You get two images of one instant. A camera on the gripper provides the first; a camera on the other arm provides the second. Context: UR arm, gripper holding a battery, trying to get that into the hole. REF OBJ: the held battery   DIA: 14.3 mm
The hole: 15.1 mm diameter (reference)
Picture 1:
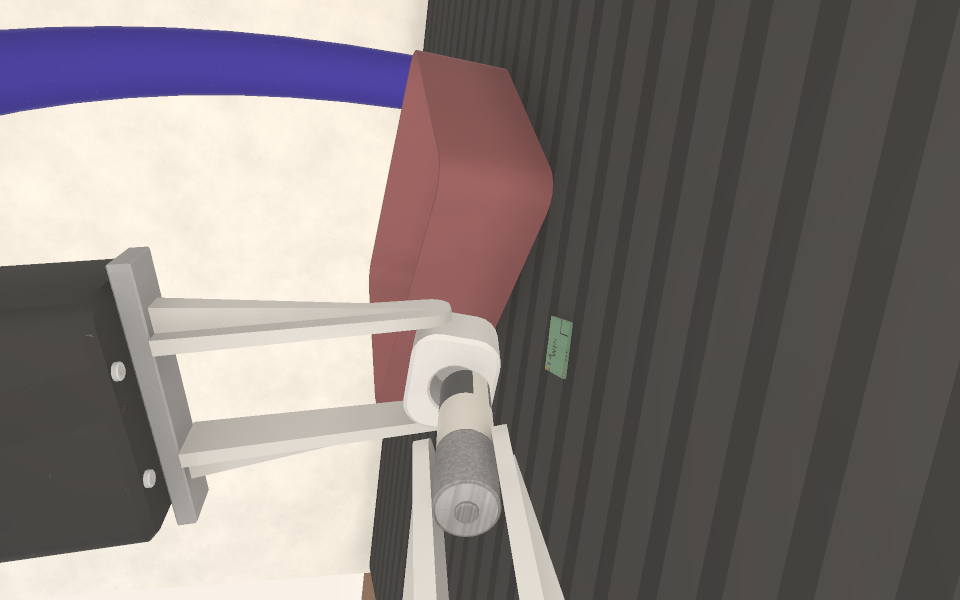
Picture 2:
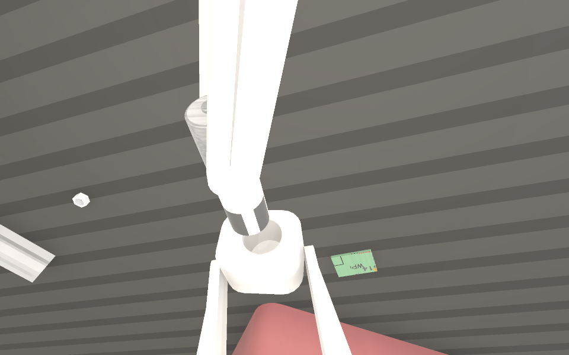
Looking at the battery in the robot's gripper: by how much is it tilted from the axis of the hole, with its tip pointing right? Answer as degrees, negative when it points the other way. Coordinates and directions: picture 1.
-0.8
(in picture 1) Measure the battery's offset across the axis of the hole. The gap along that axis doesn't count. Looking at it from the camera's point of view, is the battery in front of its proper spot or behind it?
front
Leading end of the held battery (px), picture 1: (465, 391)
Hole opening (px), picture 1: (454, 390)
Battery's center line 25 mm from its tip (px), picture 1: (465, 441)
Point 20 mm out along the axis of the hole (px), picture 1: (453, 427)
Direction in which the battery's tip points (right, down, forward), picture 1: [-0.03, -0.34, 0.94]
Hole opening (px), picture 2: (261, 234)
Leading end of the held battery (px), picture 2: (250, 219)
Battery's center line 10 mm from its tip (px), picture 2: (244, 202)
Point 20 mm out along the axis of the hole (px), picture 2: (251, 202)
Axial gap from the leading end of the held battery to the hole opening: 6.3 mm
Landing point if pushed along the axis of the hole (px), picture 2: (253, 228)
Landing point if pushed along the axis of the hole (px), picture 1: (465, 381)
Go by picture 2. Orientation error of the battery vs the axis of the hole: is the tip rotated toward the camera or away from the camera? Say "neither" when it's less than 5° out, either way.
neither
